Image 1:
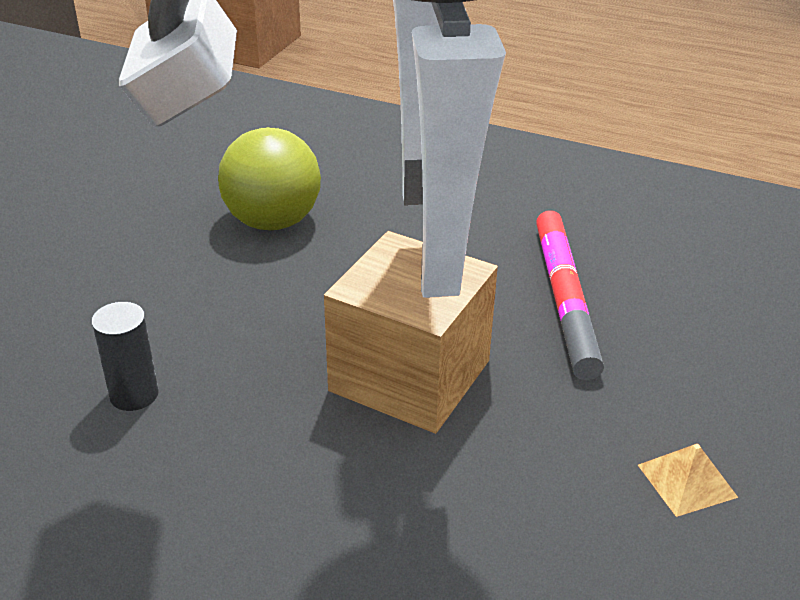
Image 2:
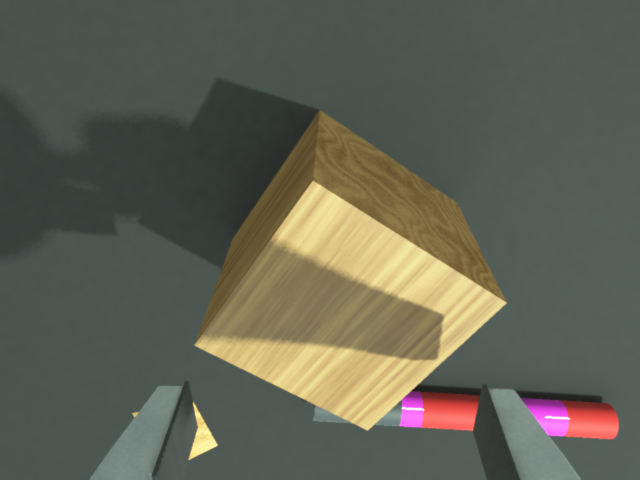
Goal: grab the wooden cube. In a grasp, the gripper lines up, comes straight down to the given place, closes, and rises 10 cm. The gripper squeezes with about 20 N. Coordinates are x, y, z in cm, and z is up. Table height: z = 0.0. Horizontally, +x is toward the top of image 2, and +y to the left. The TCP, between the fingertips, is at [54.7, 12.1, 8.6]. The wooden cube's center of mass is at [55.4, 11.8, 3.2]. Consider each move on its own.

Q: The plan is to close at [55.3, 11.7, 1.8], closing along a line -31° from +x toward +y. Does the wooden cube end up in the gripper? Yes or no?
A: Yes

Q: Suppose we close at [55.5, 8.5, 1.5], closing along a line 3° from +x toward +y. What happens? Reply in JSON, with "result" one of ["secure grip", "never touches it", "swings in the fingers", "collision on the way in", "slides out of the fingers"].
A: {"result": "slides out of the fingers"}

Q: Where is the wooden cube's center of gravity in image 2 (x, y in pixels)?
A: [343, 264]

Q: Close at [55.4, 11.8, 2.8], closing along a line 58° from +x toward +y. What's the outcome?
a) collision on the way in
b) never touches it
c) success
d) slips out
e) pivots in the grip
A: c

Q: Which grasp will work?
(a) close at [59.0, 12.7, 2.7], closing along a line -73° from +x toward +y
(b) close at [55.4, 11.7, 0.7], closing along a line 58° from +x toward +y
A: (b)
